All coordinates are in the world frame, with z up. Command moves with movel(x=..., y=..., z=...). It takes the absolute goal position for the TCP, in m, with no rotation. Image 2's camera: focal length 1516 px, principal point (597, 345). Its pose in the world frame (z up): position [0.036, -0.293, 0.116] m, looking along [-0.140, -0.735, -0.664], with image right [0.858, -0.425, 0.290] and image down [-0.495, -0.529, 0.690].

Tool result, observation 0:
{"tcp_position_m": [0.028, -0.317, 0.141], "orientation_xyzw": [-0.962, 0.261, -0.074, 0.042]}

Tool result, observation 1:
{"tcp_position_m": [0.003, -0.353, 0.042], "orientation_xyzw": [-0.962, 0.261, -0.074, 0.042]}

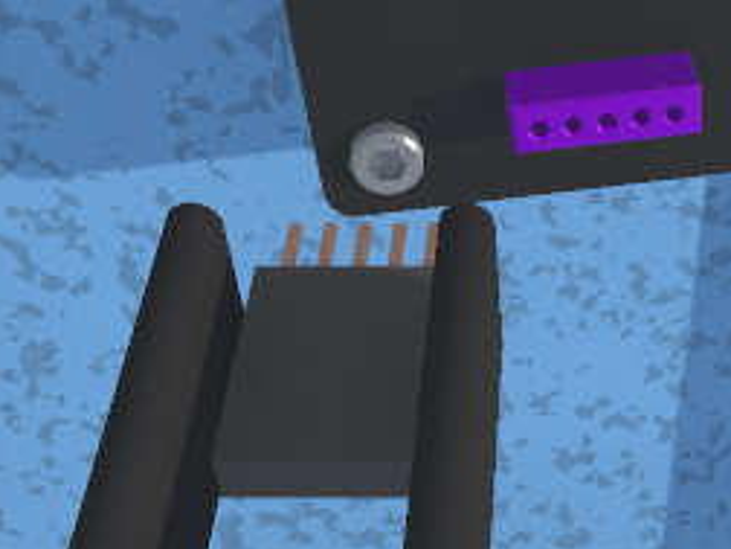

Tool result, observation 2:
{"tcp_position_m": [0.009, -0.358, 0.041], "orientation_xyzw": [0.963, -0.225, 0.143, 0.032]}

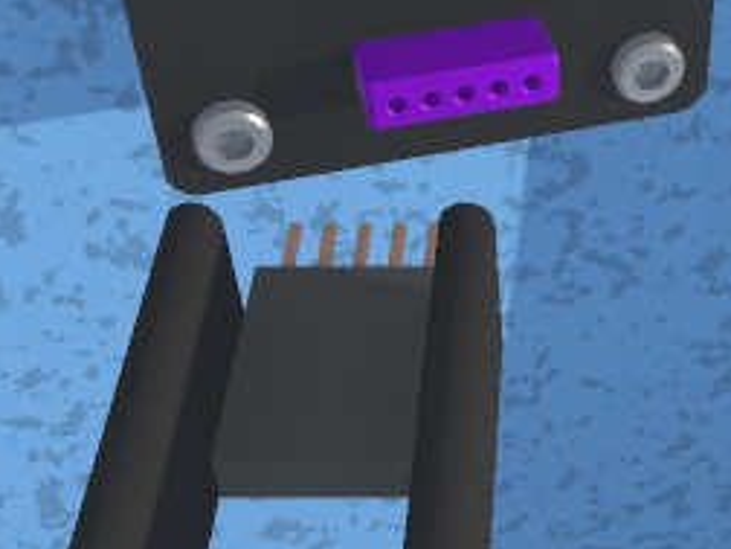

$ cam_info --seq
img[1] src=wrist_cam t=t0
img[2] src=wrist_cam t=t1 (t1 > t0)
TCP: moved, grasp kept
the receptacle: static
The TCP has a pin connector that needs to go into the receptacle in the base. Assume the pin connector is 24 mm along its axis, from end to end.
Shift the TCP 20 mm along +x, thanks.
movel(x=0.029, y=-0.358, z=0.041)
